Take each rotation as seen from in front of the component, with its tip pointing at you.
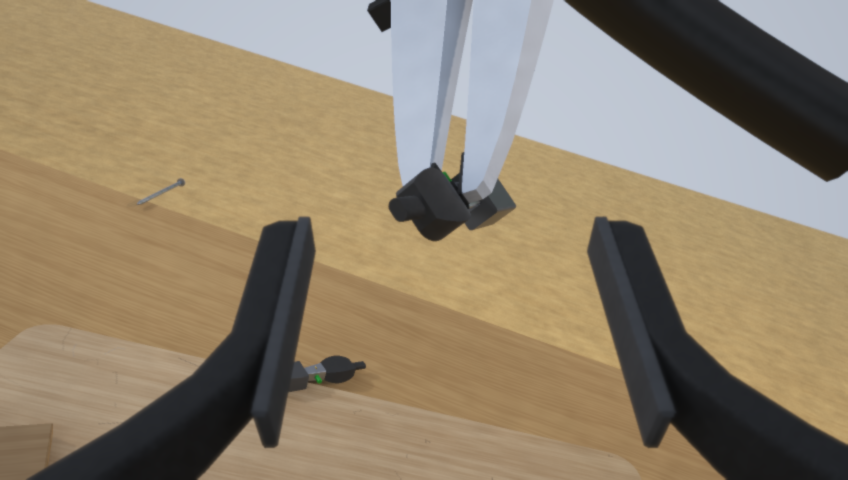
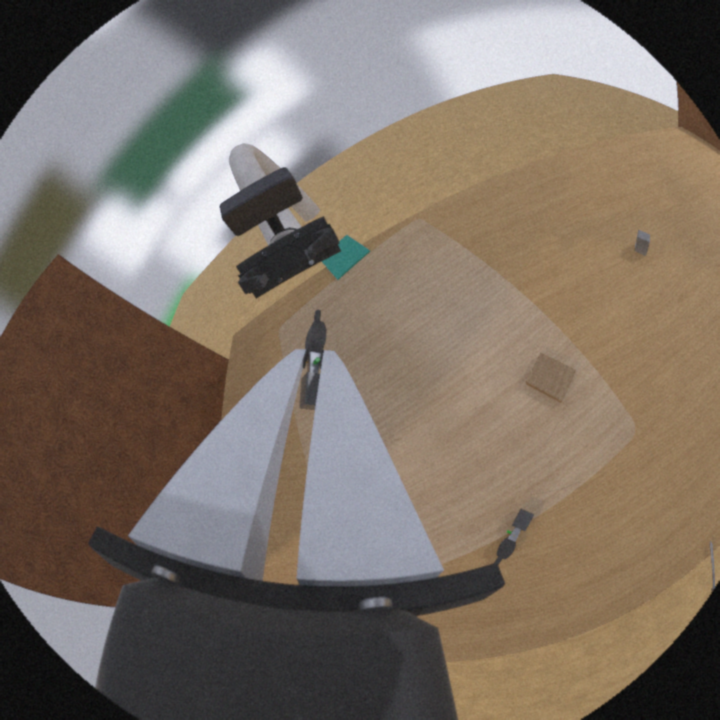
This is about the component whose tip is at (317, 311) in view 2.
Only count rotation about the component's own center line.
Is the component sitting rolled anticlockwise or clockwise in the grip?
Anticlockwise

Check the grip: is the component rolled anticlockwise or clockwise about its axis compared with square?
Anticlockwise
